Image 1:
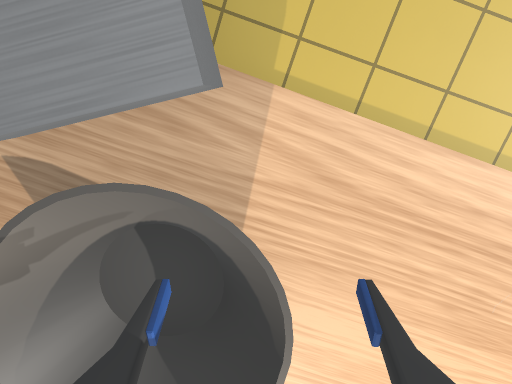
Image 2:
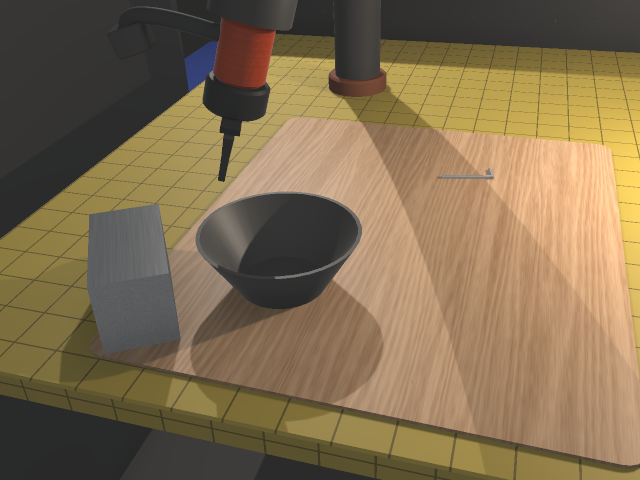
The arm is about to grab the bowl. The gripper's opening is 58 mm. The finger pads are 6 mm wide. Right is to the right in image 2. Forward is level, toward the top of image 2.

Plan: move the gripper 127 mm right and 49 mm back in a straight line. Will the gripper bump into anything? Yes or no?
No
